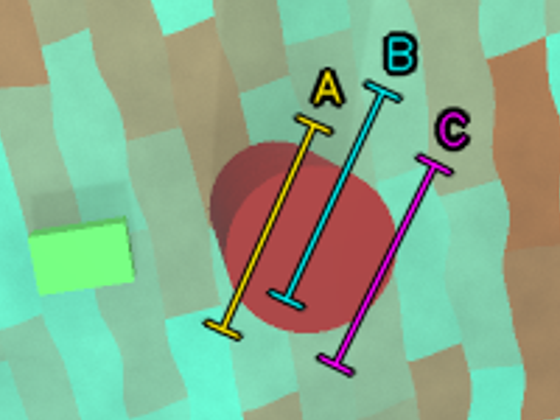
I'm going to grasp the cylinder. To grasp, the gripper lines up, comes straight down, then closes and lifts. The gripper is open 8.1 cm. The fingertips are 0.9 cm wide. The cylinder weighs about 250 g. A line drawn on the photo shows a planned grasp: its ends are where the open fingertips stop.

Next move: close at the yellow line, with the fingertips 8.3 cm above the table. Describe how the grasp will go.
It's held firmly, and lifts cleanly.
